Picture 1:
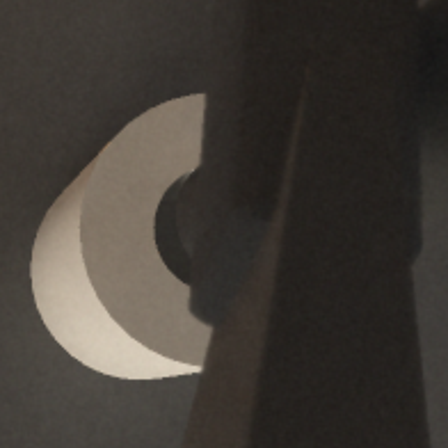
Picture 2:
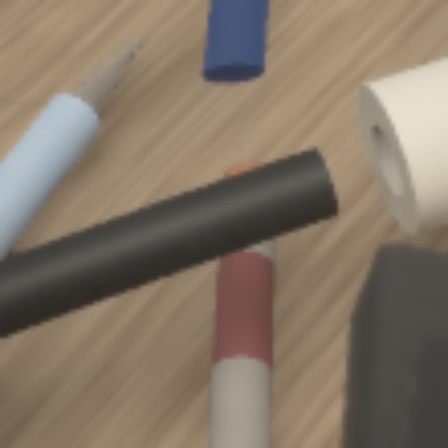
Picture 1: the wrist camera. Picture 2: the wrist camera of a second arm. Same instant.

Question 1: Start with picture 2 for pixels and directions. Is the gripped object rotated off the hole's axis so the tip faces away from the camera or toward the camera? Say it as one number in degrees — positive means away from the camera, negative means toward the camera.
0
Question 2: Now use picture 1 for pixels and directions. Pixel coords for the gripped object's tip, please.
(241, 215)
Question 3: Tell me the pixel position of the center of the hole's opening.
(217, 228)
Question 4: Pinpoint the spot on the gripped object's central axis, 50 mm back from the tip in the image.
(431, 117)
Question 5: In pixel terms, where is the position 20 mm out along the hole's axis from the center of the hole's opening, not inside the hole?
(269, 201)
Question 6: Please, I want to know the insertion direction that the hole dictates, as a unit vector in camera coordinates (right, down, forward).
[-0.28, 0.18, 0.94]
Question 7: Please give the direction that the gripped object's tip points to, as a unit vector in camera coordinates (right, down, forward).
[-0.28, 0.18, 0.94]
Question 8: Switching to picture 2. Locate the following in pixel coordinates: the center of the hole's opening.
(386, 160)
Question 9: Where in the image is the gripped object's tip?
(325, 181)
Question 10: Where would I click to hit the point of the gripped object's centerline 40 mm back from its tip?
(66, 274)
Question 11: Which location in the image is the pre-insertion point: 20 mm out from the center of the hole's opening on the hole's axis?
(259, 204)
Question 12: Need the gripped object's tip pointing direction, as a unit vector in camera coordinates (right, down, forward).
[0.91, -0.35, 0.22]
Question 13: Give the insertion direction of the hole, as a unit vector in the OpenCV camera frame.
[0.91, -0.35, 0.22]
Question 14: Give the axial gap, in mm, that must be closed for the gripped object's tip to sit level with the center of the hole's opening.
9.7 mm
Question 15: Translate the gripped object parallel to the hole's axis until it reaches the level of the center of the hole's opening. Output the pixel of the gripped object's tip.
(386, 160)
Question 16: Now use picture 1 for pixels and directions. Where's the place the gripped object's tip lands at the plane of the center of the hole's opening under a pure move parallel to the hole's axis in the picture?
(217, 228)
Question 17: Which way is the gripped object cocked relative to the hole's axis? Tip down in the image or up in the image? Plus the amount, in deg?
0°
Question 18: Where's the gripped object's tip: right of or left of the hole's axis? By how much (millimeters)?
0.0 mm
